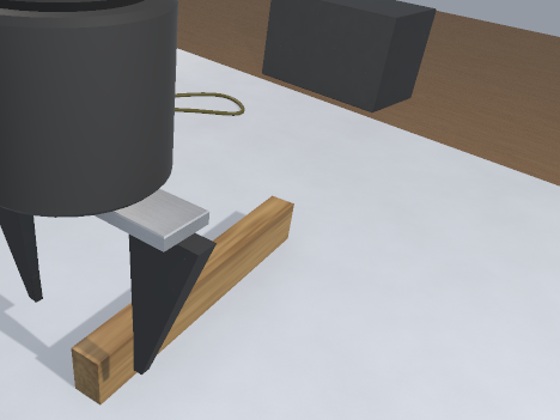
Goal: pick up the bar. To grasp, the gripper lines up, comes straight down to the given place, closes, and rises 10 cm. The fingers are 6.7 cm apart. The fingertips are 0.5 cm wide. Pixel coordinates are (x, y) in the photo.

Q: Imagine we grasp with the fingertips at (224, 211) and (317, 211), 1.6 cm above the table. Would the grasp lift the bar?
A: No.
